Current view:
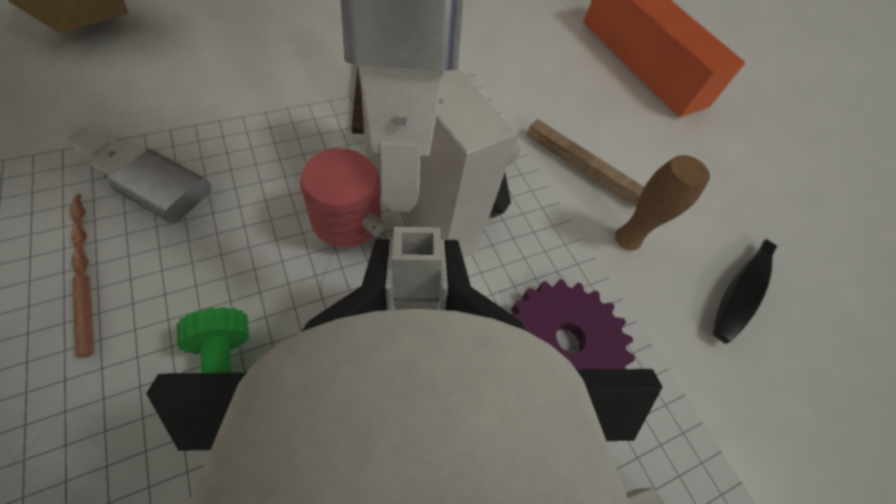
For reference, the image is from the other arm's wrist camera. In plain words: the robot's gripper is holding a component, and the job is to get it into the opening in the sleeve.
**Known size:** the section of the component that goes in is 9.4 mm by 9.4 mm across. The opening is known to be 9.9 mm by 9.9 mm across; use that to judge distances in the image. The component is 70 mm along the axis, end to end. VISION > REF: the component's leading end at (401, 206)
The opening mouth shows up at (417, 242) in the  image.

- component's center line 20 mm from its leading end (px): (401, 137)
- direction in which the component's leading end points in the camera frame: [-0.07, 0.82, 0.57]
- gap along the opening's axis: 14.6 mm
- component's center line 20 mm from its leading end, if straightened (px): (399, 143)
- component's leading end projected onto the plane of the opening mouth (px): (402, 244)
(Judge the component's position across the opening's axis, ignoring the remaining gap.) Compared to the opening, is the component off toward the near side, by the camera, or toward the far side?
Toward the near side, 0.7 mm.
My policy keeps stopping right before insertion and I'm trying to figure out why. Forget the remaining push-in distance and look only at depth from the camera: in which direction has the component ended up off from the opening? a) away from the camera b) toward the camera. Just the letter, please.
b
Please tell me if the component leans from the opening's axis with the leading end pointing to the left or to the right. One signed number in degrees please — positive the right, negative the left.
-1.3
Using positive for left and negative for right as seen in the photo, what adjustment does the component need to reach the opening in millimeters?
-4.6 mm
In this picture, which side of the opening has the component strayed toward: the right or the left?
It has strayed toward the left.
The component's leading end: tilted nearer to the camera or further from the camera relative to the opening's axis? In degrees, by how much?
nearer, 10.0°
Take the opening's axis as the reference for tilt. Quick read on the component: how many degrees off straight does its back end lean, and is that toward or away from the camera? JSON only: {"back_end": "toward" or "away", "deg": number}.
{"back_end": "away", "deg": 10.0}
